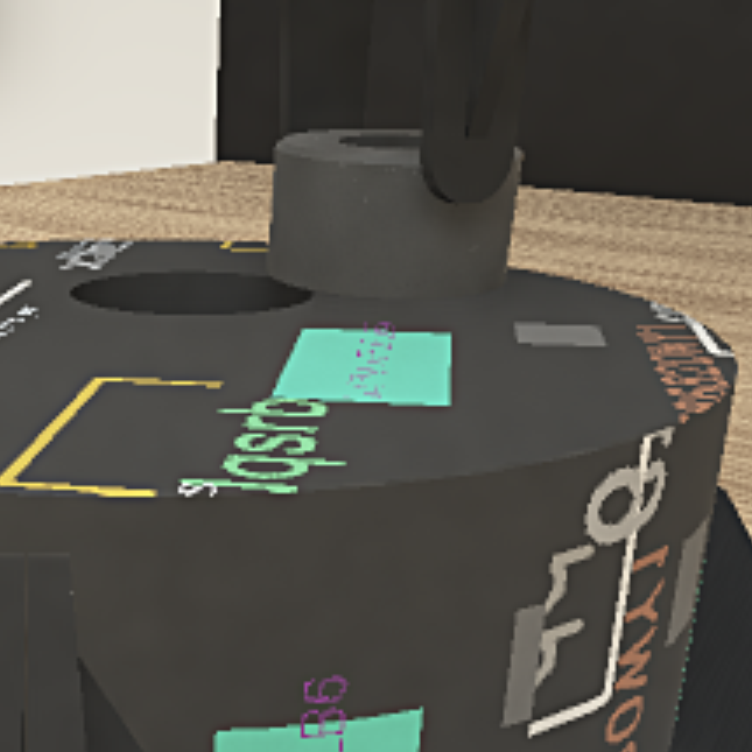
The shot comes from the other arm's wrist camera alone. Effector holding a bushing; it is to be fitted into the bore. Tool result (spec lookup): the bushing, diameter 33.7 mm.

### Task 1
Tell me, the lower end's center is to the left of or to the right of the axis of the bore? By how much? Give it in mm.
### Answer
Right, 27 mm
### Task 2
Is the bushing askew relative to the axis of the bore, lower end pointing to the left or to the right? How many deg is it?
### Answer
Left, 1 degree
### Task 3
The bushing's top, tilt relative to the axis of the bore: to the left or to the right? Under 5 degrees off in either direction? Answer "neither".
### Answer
neither
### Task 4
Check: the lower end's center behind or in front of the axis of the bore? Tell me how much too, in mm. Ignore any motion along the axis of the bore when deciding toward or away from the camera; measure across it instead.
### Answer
Unclear from this view: somewhere between 10 mm behind and 21 mm behind. I'd look again from closer, or from another side.
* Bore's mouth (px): (191, 291)
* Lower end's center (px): (384, 274)
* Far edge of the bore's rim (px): (198, 271)
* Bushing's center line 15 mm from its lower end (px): (395, 165)
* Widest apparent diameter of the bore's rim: 243 px
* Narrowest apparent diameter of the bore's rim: 43 px
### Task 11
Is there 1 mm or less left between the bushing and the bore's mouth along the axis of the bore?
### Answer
Yes
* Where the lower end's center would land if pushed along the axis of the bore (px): (383, 279)
